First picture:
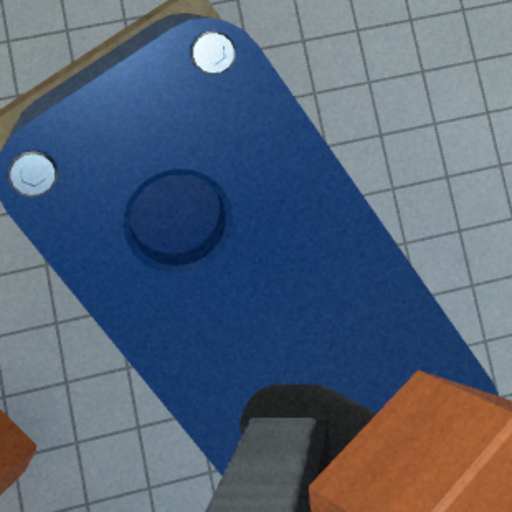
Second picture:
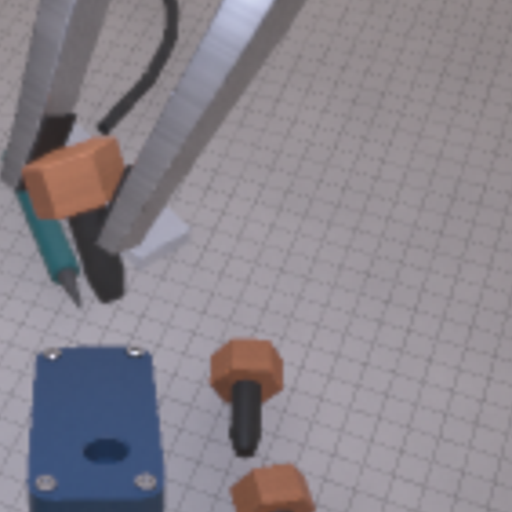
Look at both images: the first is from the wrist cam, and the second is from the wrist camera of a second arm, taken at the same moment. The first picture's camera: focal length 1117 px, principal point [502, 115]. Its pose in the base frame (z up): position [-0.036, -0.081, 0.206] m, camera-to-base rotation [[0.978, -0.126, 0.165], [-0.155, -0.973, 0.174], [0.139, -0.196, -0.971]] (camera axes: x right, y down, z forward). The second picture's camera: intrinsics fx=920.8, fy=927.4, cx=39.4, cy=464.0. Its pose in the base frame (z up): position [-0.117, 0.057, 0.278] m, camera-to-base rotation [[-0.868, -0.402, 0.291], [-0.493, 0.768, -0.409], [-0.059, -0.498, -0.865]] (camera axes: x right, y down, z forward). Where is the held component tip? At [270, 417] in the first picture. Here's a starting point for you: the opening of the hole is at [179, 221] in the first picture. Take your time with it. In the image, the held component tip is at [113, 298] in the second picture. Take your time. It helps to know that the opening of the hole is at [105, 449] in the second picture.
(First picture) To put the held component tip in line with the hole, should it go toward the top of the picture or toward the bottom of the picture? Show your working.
Tip at [270, 417], hole at [179, 221]
Gap along the axis ≈ 40.0 mm
Pushed straight in, it lands at [225, 312]
Its miss has a component of 95.1 px toward the bottom of the picture
Scale that way ≈ 7.27 px/mm
Offset = 95.1 / 7.27 = 13.1 mm
=> Up
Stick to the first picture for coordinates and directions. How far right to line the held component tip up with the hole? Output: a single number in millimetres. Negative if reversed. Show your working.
Tip at [270, 417], hole at [179, 221]
Gap along the axis ≈ 40.0 mm
Pushed straight in, it lands at [225, 312]
Its miss has a component of 43.4 px right
Scale that way ≈ 7.68 px/mm
Offset = 43.4 / 7.68 = 5.7 mm
=> -5.7
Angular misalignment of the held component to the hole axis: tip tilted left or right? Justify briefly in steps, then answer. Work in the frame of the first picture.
Tip at [270, 417]
20 mm back along its center line: [381, 484]
If it were straight, that would be at [307, 500]
The difference has a component of 78.7 px right
At about 11.38 px/mm, that's 78.7 / 11.38 = 6.9 mm
Its back end leans asin(6.9 / 20) = 20° that way, so its tip points left
=> Left
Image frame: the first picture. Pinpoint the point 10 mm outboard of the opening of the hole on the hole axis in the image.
[185, 237]
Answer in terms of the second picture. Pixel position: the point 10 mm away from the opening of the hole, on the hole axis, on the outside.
[105, 420]
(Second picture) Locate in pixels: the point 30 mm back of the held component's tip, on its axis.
[78, 188]
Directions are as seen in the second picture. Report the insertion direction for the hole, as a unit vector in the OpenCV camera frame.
[0.05, 0.78, 0.63]
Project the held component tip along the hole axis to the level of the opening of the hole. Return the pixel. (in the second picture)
[113, 419]
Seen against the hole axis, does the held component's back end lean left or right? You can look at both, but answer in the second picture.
Left
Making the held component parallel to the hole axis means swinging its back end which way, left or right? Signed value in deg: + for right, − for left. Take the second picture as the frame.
17
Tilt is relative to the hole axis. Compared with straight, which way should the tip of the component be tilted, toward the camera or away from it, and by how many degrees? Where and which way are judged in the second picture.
Away from the camera, 12°
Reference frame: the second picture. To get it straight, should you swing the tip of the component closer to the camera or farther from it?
farther
